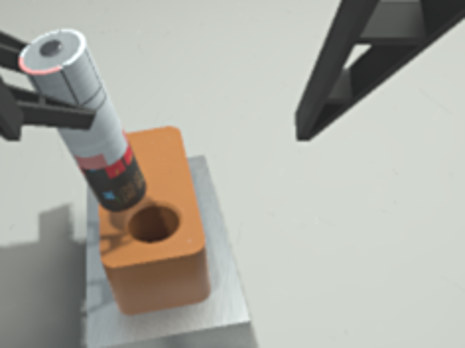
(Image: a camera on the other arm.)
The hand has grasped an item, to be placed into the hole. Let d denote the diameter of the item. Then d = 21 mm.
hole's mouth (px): (153, 221)
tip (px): (122, 191)
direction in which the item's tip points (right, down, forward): [0.22, 0.61, 0.76]
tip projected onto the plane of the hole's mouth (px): (129, 217)
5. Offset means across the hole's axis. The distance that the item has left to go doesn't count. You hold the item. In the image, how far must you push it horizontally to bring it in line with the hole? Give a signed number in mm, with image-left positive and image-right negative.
-9.6 mm
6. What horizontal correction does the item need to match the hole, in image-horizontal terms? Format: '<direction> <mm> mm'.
right 9.6 mm
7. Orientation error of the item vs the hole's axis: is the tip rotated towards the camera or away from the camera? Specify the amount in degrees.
away, 6 deg
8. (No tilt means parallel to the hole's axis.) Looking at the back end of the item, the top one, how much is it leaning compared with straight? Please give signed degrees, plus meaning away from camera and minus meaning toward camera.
-6°
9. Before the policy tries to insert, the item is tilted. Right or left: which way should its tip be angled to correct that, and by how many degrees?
Left, 8 degrees
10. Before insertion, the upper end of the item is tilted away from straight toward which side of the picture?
Left
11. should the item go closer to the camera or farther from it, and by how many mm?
closer to the camera, 5.4 mm
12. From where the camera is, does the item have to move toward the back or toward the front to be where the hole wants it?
front
